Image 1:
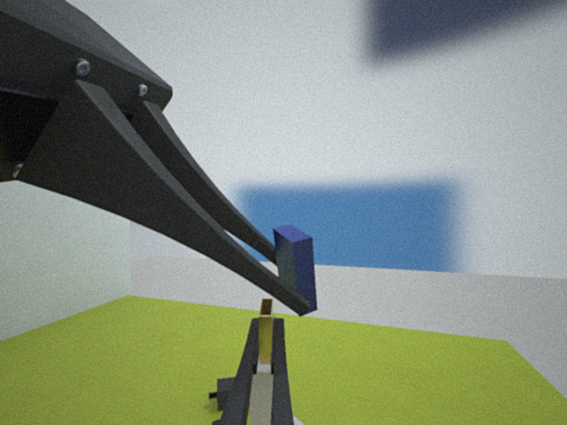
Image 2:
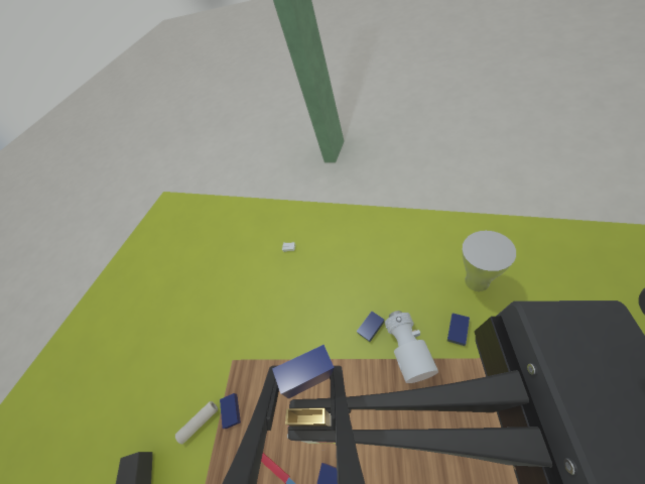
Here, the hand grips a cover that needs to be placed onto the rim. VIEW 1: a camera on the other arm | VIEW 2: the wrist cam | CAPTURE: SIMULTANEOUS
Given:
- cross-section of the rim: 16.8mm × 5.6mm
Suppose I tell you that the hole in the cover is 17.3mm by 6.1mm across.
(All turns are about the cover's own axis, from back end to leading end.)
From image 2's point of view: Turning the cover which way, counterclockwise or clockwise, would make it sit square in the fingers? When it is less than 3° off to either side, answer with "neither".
Clockwise

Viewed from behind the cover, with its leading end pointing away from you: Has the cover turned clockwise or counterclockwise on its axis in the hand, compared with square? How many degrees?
24° counterclockwise

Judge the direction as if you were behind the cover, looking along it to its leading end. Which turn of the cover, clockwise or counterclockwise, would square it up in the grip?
Clockwise

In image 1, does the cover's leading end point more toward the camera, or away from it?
Away
